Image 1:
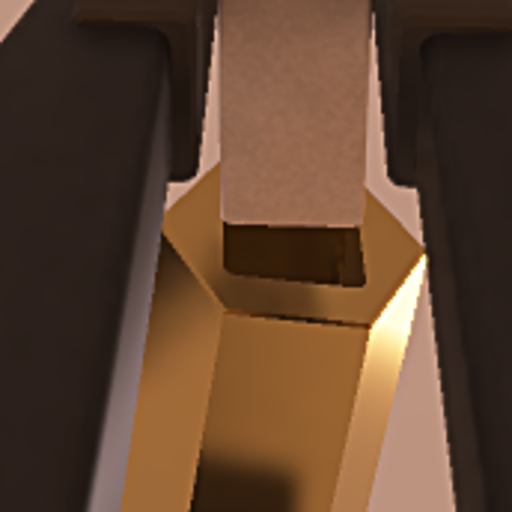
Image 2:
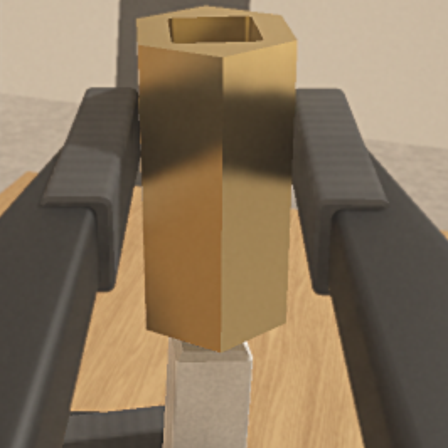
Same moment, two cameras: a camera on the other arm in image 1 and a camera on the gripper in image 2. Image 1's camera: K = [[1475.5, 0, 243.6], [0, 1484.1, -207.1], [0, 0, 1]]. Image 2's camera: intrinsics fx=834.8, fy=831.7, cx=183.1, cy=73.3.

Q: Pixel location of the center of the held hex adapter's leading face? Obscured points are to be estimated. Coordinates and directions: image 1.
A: [292, 234]
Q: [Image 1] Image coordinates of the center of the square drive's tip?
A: [292, 186]
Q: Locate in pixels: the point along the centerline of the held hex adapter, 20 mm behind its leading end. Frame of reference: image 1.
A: [261, 398]
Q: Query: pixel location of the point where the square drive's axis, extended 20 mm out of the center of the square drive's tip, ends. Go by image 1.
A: [290, 346]
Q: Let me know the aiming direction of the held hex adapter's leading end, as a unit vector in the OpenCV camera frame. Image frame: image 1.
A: [0.14, -0.92, -0.37]
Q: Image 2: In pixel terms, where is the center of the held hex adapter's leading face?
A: [212, 303]
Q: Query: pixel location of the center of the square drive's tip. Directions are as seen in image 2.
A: [210, 335]
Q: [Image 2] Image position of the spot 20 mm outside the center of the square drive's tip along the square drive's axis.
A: [217, 223]
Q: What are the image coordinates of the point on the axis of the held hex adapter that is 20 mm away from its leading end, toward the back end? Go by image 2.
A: [212, 197]
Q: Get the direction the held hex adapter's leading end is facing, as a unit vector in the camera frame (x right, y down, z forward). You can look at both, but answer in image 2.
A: [0.01, 0.94, 0.34]
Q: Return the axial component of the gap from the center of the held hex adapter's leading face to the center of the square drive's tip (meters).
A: 0.0057 m
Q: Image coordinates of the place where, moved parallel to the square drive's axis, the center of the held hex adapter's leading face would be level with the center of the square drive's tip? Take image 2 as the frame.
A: [210, 335]
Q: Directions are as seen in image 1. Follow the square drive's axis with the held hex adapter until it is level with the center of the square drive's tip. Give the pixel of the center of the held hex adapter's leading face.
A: [293, 185]
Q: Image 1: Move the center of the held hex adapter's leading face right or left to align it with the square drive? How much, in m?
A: Left, 0.0001 m
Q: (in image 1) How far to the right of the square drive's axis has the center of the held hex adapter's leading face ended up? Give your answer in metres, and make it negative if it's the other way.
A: 0.0001
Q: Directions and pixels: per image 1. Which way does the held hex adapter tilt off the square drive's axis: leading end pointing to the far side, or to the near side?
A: Far side
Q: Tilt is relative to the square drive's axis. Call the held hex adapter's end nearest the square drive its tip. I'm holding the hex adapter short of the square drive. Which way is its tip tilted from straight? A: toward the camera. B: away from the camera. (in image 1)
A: B
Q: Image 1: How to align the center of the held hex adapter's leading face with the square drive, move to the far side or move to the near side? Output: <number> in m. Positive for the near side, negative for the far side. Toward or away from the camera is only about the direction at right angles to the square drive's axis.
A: 0.0001
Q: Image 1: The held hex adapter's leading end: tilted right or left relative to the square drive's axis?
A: Right
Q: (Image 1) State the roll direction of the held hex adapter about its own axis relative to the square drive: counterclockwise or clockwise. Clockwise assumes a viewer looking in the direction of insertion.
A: Clockwise
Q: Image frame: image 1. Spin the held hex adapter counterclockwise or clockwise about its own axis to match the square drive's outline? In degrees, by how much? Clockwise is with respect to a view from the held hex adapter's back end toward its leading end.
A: Counterclockwise, 2.7°
